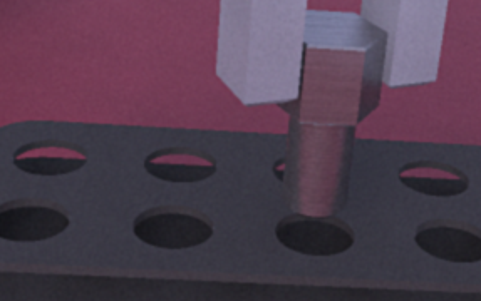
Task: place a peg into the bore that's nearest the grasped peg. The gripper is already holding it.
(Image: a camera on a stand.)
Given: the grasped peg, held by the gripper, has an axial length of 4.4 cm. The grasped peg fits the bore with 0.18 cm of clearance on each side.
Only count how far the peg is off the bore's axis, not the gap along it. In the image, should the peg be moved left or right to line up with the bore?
Right

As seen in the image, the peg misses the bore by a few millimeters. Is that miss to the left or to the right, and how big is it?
To the left, 1.0 mm

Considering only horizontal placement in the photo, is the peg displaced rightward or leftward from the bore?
It's displaced leftward.
